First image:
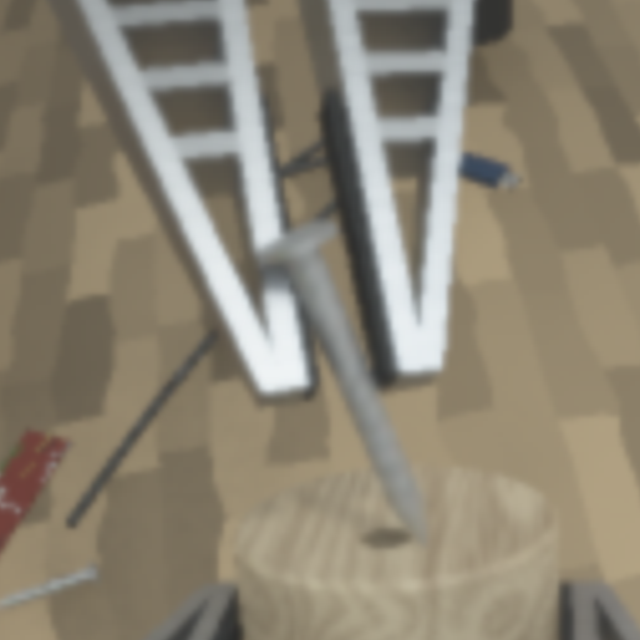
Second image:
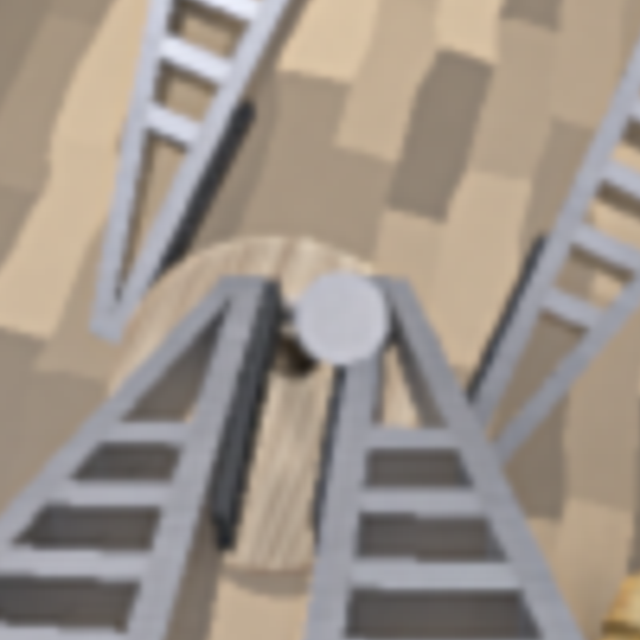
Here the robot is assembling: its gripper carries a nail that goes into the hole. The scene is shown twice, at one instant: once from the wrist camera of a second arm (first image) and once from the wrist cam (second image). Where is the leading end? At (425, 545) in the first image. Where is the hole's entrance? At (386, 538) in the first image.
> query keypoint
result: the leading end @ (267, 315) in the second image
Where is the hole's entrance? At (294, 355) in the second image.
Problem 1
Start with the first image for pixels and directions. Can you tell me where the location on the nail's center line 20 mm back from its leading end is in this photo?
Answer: (354, 380)
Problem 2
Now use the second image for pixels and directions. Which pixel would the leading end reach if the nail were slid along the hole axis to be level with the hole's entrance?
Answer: (268, 315)
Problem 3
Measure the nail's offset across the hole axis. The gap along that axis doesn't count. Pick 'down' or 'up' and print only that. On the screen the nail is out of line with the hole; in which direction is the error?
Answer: up
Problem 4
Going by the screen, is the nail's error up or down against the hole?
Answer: The error is up on the screen.
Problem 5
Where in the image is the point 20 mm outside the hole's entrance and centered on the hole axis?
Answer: (266, 361)
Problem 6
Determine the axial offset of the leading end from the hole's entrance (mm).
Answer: 0
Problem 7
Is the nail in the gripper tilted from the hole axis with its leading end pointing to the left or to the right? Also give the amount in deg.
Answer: 19° left
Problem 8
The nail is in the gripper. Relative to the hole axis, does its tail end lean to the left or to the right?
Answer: Right
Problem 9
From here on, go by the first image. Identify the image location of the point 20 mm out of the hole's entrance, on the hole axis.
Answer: (376, 358)
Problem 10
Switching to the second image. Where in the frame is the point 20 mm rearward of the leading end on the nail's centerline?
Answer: (305, 316)
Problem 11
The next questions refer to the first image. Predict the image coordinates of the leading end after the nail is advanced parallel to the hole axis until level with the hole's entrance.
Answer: (425, 547)
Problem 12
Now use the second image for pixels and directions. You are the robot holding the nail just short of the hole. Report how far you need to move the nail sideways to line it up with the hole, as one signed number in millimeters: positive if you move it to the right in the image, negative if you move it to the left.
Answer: +3 mm
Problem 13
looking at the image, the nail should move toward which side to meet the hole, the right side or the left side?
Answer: the right side
